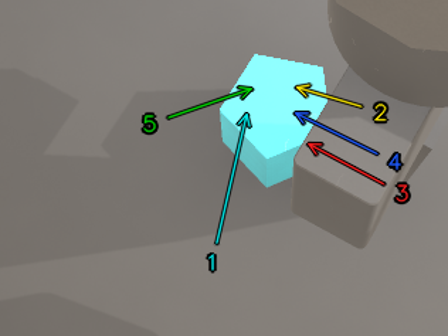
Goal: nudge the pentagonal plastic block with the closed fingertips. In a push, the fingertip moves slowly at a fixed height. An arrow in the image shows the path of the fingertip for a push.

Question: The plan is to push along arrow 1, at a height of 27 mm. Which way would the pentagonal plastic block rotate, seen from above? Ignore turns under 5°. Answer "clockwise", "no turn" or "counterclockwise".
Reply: clockwise
